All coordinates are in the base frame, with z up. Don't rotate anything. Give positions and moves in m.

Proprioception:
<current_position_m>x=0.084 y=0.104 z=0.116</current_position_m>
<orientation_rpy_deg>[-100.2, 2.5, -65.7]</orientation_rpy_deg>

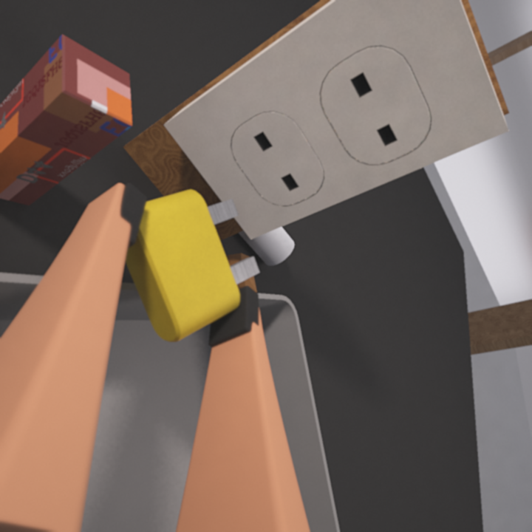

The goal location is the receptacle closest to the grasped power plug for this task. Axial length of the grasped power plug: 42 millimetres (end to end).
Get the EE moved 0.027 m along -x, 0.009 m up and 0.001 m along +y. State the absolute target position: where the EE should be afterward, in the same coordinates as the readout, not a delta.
x=0.057 y=0.105 z=0.125
